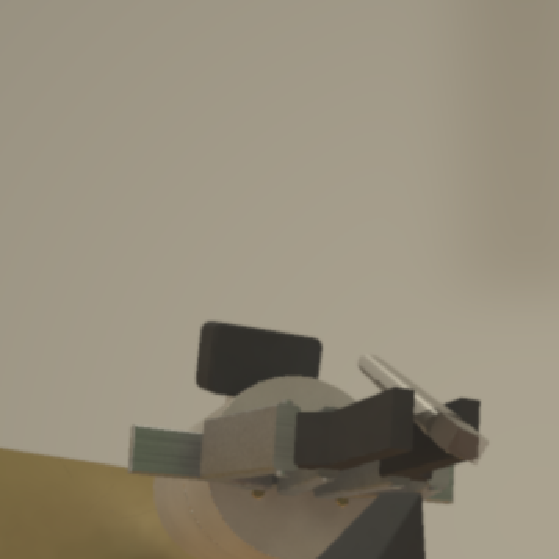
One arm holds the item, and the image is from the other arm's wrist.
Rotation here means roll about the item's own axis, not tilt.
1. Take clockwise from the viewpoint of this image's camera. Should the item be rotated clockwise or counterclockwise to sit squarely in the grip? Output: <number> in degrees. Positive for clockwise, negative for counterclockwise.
-16
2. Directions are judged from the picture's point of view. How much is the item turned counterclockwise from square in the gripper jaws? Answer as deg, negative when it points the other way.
-16
